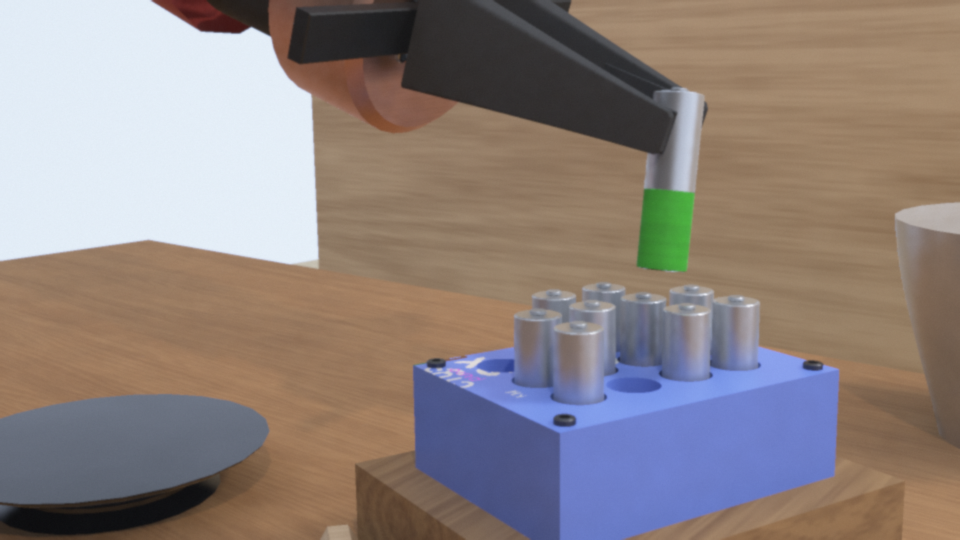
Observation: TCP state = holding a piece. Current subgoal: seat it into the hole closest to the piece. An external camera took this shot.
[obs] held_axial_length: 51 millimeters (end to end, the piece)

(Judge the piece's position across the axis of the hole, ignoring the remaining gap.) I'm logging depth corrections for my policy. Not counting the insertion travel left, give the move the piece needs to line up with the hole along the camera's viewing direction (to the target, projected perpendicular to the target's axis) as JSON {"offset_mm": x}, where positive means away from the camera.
{"offset_mm": 4.0}
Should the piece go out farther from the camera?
Yes
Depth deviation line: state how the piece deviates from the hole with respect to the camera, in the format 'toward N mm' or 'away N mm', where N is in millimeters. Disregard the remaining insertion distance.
toward 4.0 mm
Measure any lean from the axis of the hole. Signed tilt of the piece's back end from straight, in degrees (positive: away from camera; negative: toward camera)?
+8°
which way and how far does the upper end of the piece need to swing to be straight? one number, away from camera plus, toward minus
-8°
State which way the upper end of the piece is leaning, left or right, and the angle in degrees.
Right, 5 degrees
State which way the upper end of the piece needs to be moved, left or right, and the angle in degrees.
Left, 5 degrees
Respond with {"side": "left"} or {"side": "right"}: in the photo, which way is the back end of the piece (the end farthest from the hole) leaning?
{"side": "right"}
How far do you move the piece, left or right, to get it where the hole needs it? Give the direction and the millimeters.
7.5 mm left
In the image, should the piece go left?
Yes
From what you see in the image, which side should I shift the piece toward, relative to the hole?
The left
